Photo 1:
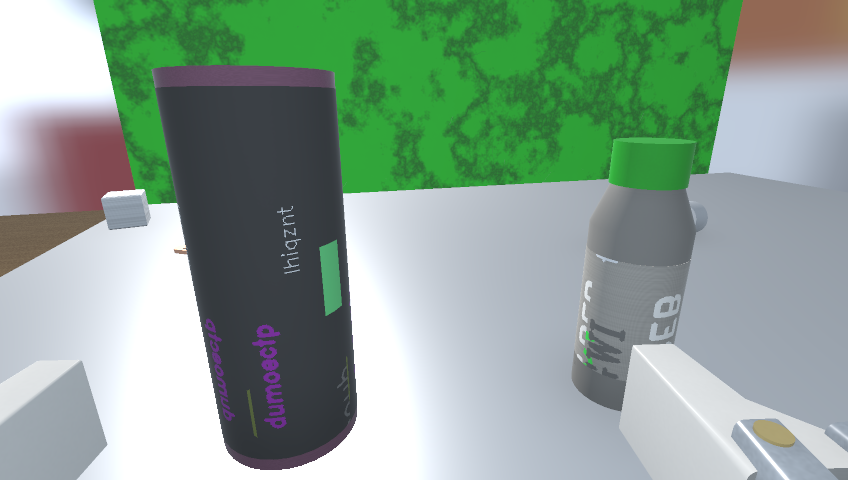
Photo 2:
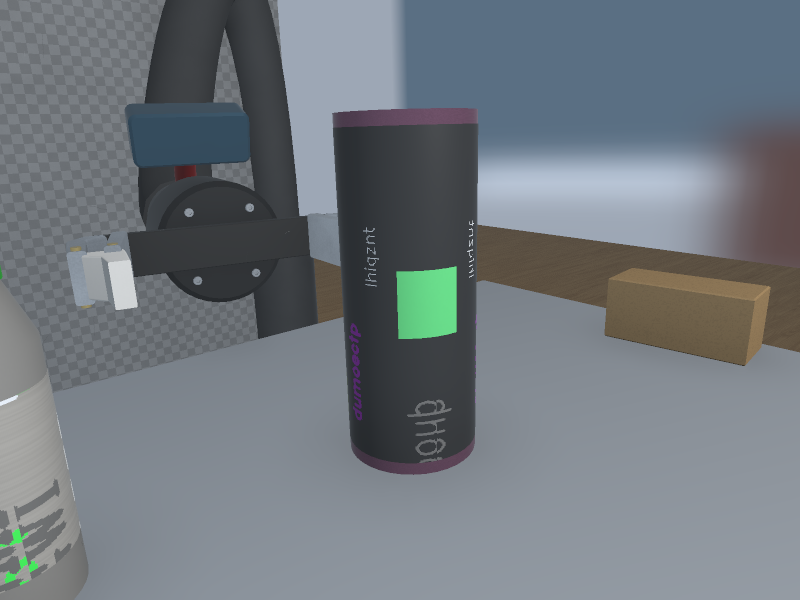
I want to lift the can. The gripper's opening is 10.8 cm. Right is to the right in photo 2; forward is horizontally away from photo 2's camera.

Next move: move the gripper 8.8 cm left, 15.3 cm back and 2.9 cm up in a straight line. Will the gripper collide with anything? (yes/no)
yes
